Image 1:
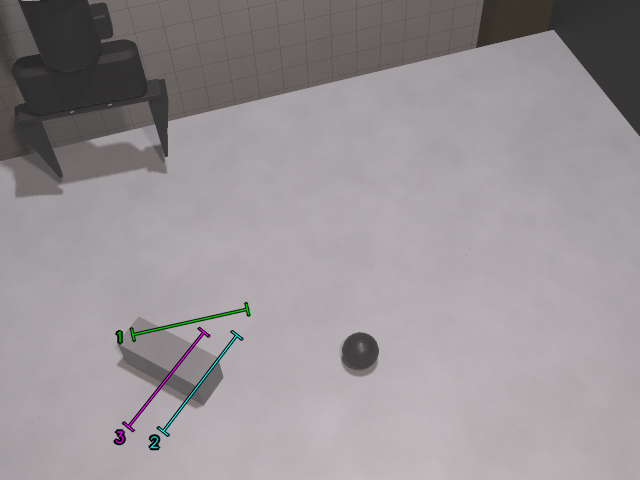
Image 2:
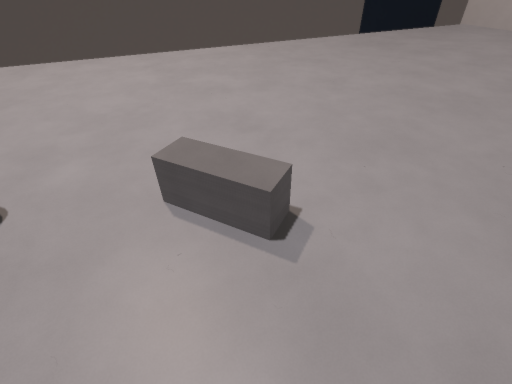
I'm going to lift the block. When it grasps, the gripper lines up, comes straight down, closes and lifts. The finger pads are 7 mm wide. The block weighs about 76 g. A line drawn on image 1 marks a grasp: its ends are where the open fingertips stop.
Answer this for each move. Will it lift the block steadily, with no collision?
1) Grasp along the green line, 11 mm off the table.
No
